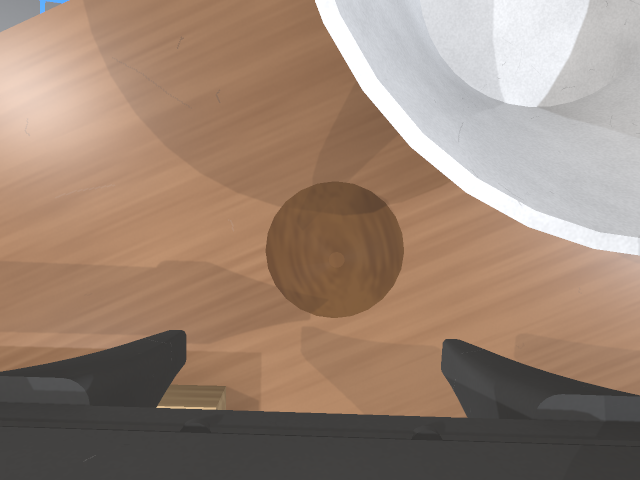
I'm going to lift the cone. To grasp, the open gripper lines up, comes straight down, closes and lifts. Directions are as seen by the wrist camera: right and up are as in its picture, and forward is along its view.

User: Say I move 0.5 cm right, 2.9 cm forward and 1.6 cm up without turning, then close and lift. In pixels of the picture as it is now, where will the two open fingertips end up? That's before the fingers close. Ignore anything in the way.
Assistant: (227, 281) and (433, 287)

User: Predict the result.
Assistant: It slips out of the fingers as they lift.
